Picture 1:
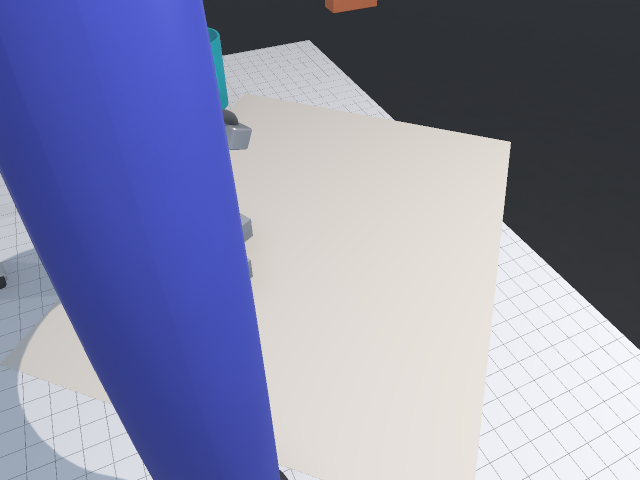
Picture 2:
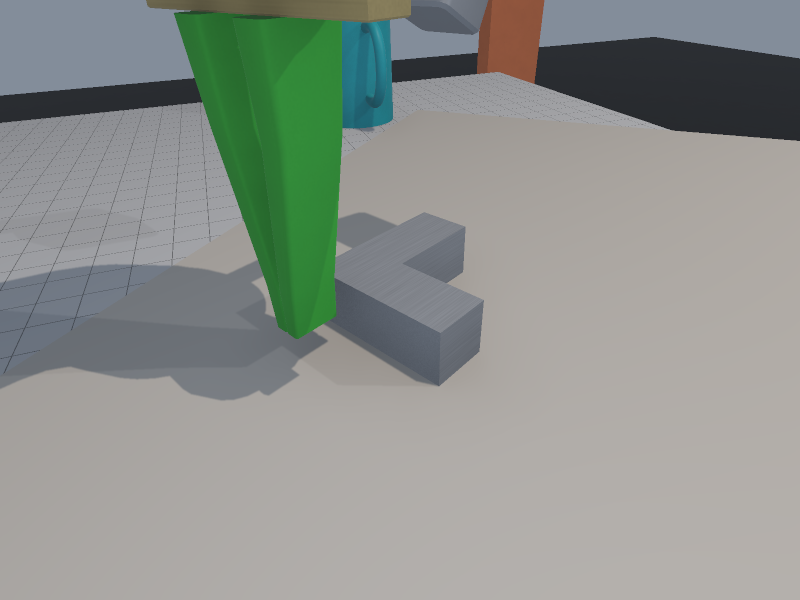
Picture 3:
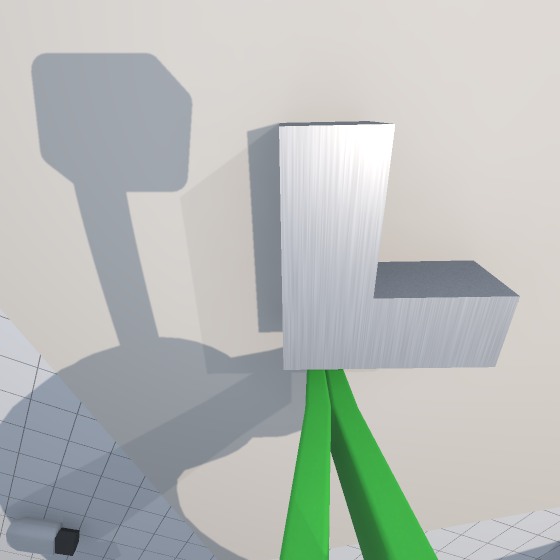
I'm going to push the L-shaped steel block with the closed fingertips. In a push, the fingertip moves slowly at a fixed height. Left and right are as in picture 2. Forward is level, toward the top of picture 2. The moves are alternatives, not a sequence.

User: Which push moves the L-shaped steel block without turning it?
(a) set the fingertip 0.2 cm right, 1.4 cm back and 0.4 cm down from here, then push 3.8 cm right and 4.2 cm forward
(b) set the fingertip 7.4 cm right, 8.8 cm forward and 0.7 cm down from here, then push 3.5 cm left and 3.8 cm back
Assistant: (a)
